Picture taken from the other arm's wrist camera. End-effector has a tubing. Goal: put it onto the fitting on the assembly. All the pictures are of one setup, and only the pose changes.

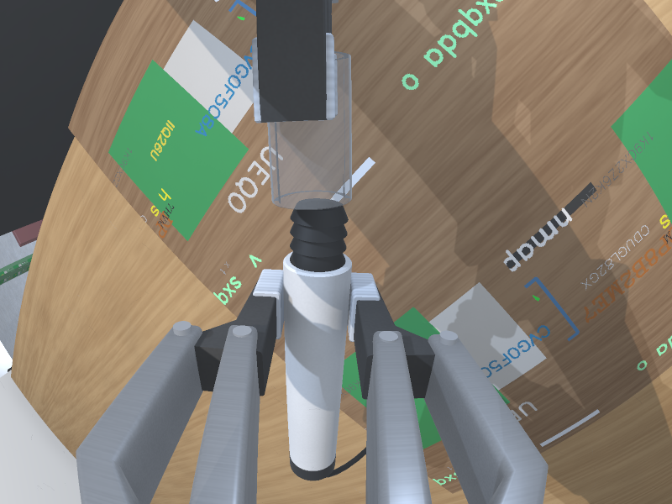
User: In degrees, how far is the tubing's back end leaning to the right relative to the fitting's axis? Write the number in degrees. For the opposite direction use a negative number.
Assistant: -4

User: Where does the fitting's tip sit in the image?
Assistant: (319, 204)

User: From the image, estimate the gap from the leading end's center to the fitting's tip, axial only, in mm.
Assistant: 3.8 mm

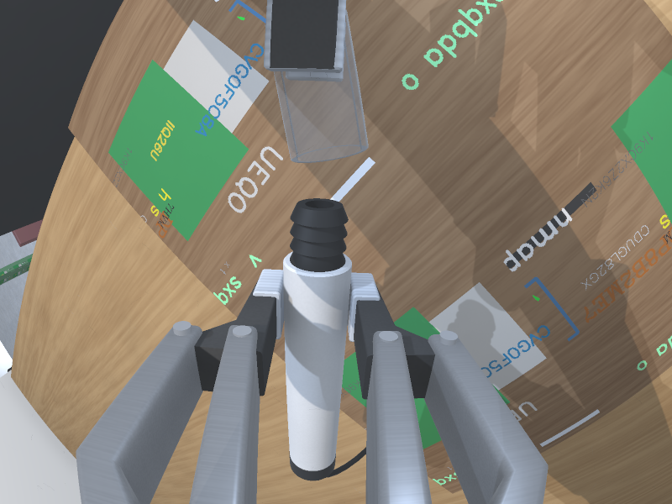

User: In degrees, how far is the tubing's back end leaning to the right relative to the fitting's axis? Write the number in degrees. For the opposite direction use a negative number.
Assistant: -12

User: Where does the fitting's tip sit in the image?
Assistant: (319, 204)

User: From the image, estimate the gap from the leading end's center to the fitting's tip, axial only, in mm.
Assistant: 15.8 mm

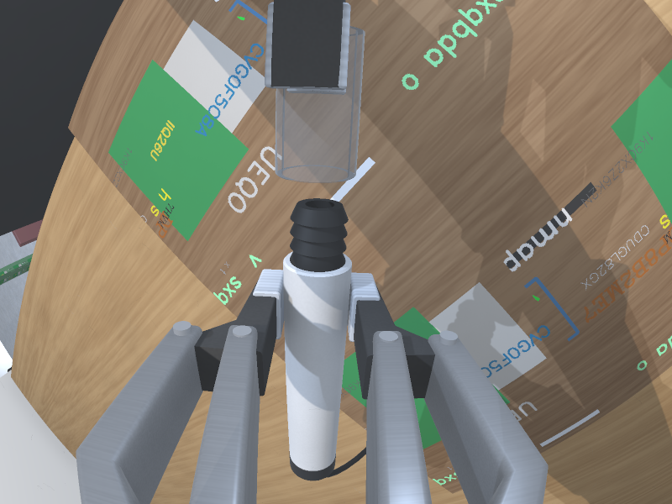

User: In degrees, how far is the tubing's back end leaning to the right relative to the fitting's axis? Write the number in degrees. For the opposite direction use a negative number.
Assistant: 0

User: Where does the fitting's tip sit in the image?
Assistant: (319, 204)

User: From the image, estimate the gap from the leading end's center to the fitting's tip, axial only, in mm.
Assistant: 10.7 mm

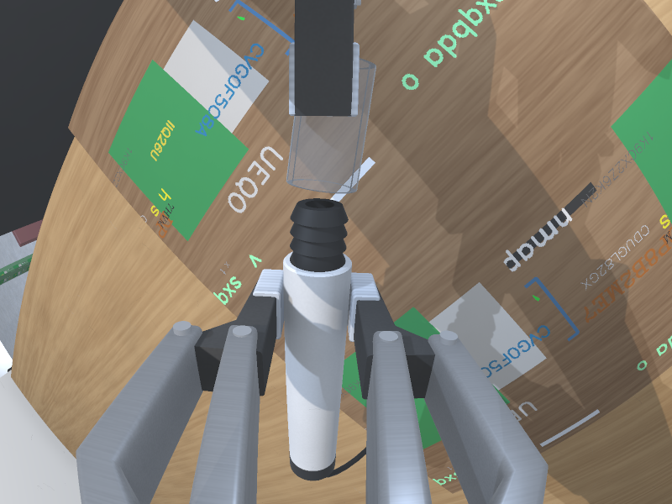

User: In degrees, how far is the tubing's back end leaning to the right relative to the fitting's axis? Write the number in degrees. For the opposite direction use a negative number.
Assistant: 5

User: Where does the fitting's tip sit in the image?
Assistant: (319, 204)

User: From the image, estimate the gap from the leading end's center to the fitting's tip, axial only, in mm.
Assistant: 4.9 mm

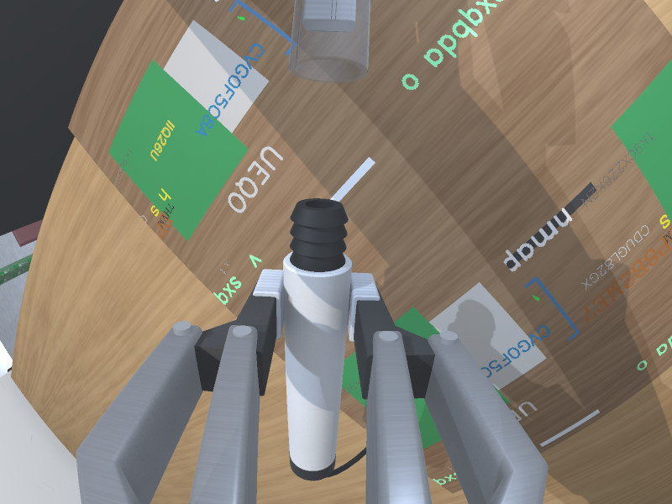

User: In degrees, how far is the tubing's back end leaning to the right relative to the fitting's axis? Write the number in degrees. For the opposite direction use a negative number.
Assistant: 1

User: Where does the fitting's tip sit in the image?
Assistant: (319, 204)

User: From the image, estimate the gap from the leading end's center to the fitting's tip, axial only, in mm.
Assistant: 38.4 mm

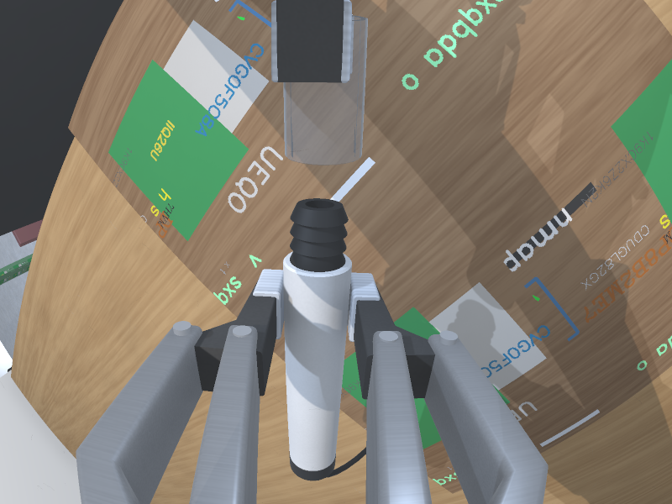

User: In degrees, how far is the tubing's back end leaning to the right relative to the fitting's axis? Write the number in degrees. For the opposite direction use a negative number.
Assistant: -2

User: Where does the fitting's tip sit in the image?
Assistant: (319, 204)

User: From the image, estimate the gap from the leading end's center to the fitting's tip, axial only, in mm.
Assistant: 15.1 mm

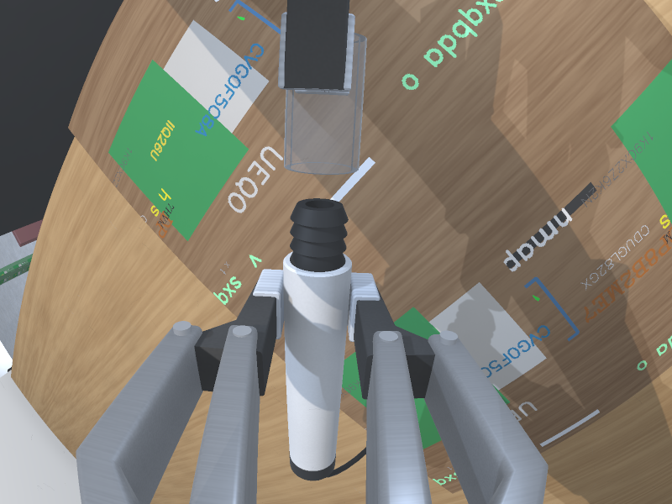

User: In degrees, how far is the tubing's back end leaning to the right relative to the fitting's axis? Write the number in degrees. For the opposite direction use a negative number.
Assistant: 0

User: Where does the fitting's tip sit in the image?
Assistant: (319, 204)

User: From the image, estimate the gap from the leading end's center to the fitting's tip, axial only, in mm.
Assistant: 10.9 mm

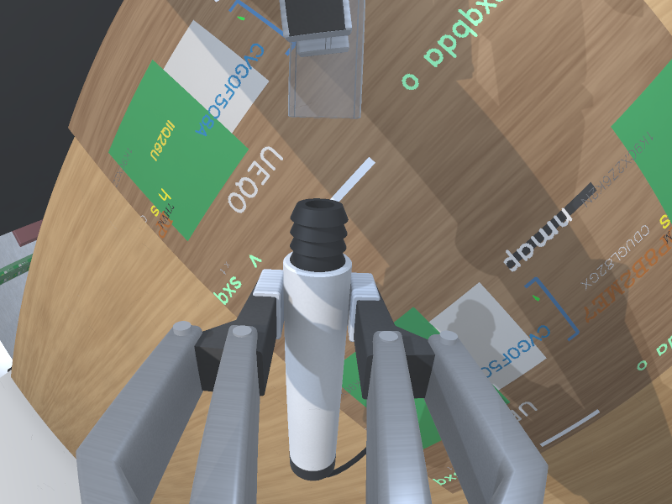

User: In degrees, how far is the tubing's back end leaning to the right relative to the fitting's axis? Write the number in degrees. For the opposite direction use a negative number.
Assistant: -1

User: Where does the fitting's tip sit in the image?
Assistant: (319, 204)

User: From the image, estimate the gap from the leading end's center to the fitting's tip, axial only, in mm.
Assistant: 25.3 mm
